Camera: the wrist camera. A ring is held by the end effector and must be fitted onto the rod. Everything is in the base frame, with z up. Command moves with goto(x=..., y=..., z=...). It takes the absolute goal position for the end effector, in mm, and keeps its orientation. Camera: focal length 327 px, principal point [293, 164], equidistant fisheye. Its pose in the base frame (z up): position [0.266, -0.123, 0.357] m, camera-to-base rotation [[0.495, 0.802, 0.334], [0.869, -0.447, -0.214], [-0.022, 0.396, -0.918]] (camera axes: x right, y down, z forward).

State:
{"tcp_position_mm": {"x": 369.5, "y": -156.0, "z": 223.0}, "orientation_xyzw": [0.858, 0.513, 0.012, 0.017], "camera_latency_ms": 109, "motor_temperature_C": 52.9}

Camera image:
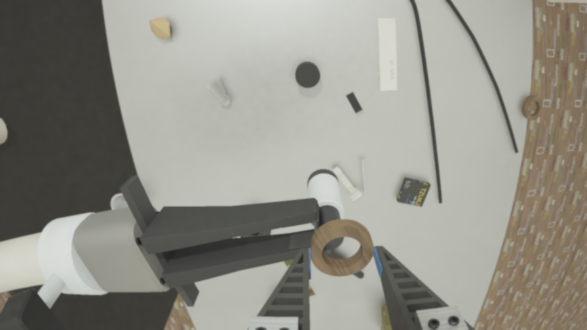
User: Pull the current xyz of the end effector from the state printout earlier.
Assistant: {"x": 369.5, "y": -156.0, "z": 223.0}
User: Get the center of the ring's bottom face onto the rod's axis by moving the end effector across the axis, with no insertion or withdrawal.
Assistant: goto(x=362.9, y=-159.7, z=223.0)
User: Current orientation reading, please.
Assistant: [0.858, 0.513, 0.012, 0.017]
